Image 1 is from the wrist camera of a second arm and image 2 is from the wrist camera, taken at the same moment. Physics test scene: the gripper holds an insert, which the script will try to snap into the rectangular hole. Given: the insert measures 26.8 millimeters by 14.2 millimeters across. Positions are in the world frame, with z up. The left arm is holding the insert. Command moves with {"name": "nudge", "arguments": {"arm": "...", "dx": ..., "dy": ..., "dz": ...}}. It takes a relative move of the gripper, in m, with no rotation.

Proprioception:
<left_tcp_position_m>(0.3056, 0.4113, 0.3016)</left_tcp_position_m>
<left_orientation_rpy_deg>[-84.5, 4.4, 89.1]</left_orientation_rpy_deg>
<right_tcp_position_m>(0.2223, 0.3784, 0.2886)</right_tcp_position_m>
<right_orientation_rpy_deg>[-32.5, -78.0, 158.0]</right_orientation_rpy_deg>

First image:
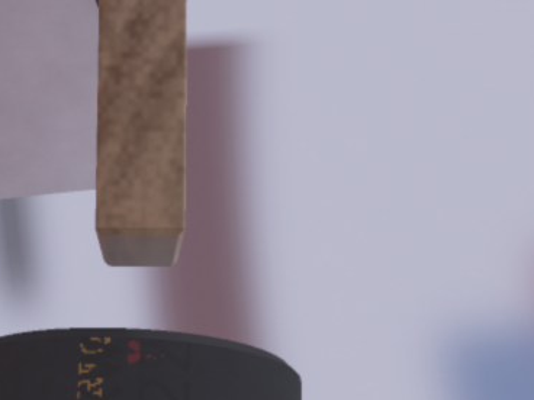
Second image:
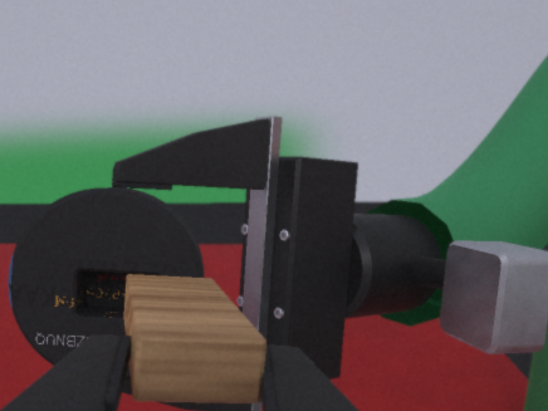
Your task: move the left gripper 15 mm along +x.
{"name": "nudge", "arguments": {"arm": "left", "dx": 0.0150, "dy": 0.0000, "dz": 0.0000}}
